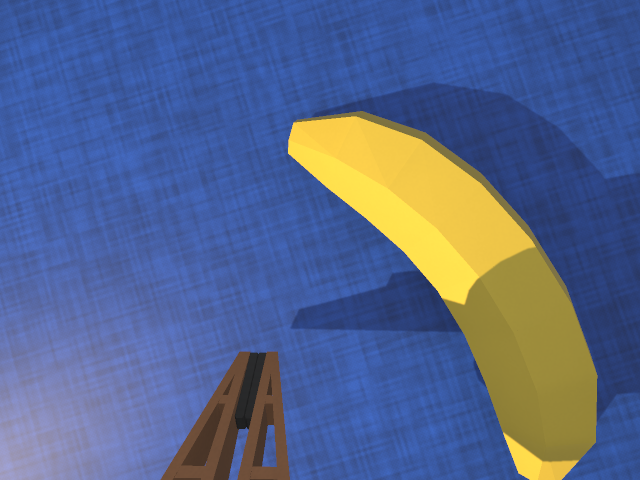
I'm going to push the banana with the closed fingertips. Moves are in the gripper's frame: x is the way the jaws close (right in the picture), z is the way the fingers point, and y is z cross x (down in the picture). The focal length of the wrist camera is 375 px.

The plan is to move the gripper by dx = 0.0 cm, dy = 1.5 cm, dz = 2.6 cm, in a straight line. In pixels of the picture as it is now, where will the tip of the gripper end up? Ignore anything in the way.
[273, 337]

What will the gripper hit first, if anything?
The table
